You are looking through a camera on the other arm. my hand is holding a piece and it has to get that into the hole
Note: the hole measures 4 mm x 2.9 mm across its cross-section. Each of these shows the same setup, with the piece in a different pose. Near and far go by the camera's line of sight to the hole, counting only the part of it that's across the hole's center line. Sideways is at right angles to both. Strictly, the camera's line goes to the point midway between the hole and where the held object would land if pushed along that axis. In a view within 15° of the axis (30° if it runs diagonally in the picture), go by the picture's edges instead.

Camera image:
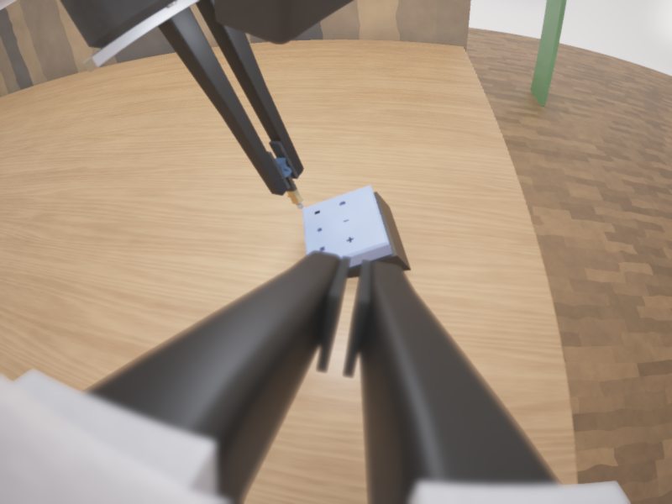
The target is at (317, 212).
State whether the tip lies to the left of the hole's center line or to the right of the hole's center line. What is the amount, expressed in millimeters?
Left, 8.1 mm

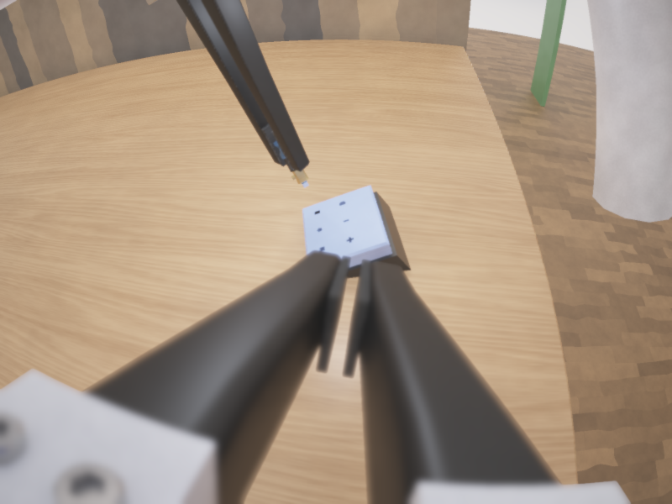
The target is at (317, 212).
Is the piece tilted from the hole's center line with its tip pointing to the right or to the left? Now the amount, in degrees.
Right, 0.6°
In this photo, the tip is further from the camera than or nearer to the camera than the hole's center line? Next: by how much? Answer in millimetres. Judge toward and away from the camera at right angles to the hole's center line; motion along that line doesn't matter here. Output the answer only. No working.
Further, 5.6 mm

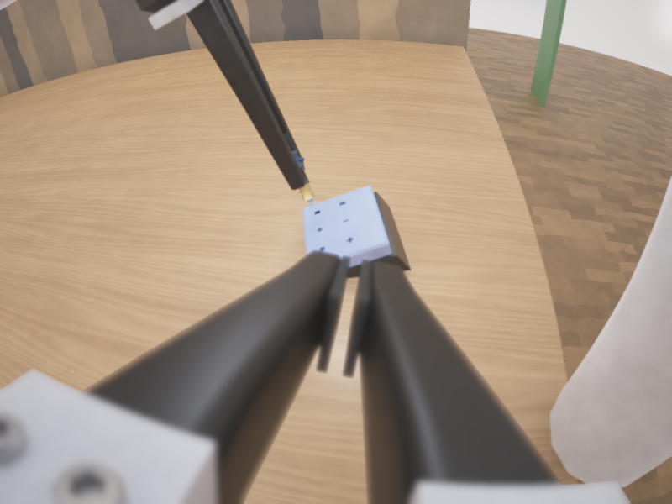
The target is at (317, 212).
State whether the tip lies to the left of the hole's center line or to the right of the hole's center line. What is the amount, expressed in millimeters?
Left, 0.4 mm
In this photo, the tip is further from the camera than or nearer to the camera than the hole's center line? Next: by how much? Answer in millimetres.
Nearer, 1.1 mm

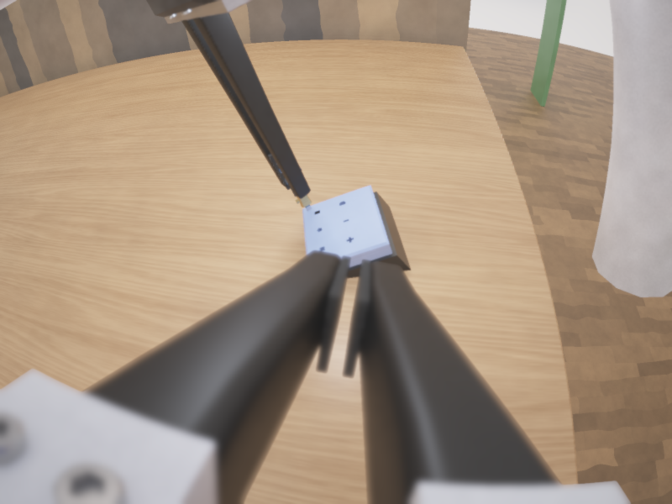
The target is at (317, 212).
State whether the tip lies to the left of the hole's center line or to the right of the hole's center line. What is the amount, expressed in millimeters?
Left, 3.7 mm
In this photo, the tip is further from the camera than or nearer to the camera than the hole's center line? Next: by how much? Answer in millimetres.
Further, 5.9 mm

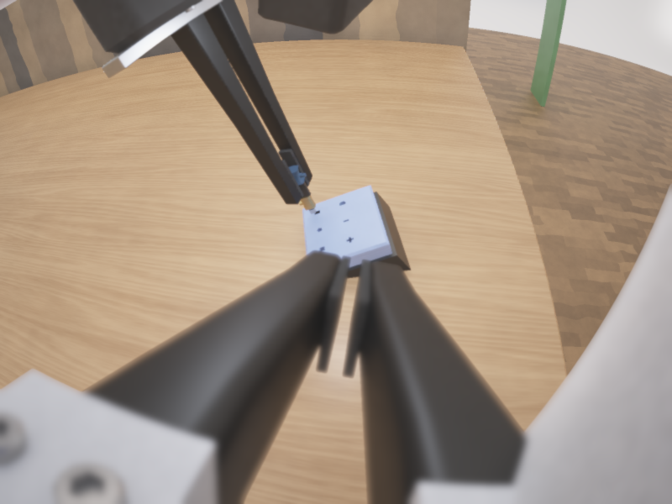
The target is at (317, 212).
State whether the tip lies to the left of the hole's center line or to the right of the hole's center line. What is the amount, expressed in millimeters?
Left, 2.2 mm
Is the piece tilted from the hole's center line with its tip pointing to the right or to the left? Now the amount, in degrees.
Right, 0.7°

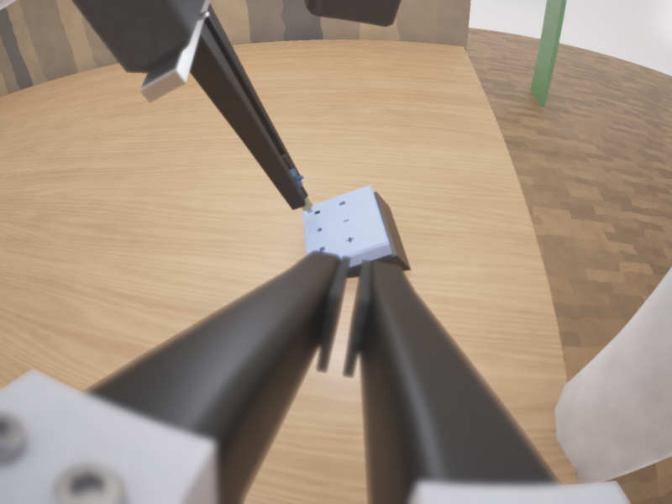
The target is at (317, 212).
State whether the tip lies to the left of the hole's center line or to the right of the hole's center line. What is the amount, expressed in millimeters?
Left, 3.9 mm

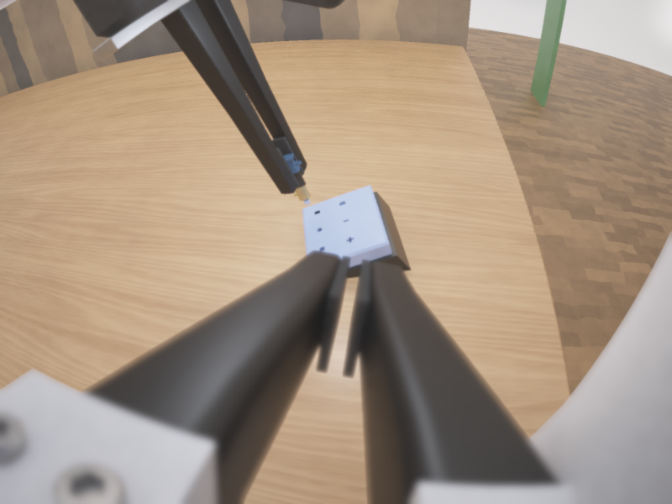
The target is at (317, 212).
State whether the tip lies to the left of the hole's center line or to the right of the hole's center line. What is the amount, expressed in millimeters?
Left, 2.6 mm
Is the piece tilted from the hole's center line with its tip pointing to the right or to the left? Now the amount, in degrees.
Left, 1.2°

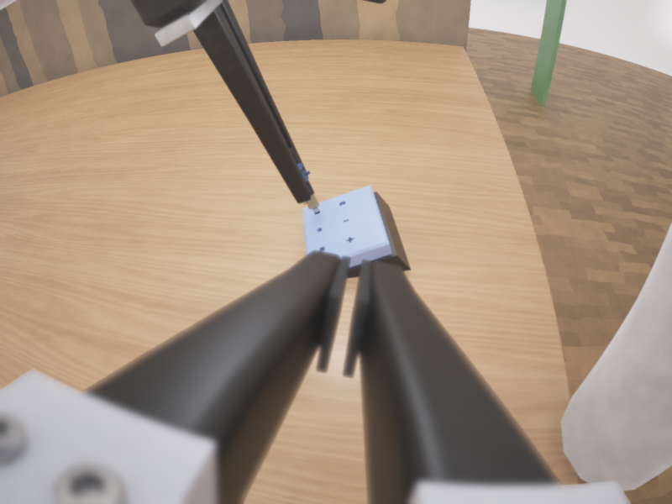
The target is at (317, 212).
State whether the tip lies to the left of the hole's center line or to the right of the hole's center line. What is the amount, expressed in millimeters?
0.0 mm
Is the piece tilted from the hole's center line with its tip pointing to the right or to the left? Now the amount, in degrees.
0.0°
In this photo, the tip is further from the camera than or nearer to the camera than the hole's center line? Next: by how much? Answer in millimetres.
0.0 mm
